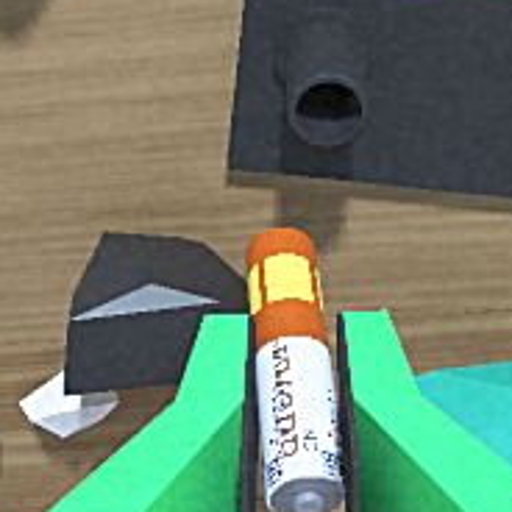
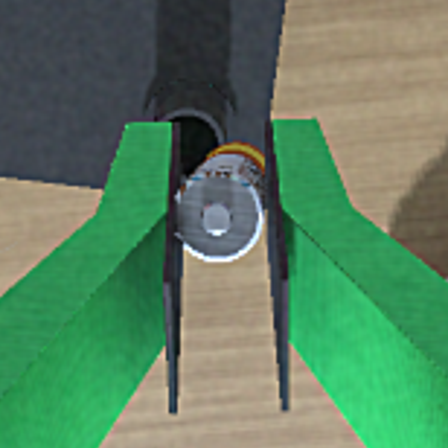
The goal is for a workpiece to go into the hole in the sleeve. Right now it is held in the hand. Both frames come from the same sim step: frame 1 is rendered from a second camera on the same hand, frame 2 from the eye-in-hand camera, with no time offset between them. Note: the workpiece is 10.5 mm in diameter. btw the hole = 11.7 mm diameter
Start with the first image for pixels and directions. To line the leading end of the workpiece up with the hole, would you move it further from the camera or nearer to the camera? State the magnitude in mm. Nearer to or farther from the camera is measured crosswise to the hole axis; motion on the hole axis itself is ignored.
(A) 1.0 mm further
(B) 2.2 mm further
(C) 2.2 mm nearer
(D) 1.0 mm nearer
C
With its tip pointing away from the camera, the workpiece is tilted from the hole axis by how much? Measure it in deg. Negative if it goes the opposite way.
-7
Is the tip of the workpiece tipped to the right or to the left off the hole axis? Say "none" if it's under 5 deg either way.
none
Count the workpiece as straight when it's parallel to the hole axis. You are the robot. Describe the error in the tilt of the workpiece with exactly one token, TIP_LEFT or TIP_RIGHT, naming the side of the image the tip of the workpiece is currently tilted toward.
TIP_LEFT
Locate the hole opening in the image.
(328,112)
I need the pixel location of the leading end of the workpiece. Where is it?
(280,250)
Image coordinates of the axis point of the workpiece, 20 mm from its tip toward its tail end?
(291,352)
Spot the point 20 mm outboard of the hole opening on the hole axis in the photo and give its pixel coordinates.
(333,177)
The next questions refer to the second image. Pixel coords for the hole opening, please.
(187,145)
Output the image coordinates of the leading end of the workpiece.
(237,175)
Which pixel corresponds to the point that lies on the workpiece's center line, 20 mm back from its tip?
(229,191)
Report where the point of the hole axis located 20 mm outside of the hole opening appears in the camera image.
(184,169)
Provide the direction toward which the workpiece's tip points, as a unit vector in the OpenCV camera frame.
[0.05, -0.07, 1.00]
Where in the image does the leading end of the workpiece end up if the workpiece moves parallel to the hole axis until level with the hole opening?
(234,131)
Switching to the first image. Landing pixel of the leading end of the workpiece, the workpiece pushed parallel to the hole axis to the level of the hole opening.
(279,125)
